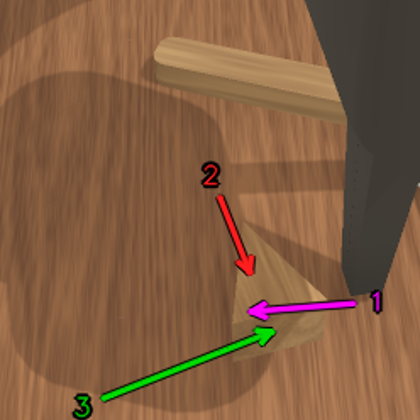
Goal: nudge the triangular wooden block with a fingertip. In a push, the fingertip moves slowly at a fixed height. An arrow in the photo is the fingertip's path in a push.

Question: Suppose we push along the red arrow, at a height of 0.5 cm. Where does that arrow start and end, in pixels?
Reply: From [220, 197] to [249, 272]

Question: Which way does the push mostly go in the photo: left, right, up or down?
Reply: down

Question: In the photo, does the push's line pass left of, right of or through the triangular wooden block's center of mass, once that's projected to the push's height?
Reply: Through it

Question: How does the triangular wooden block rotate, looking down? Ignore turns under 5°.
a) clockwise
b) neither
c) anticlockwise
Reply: b
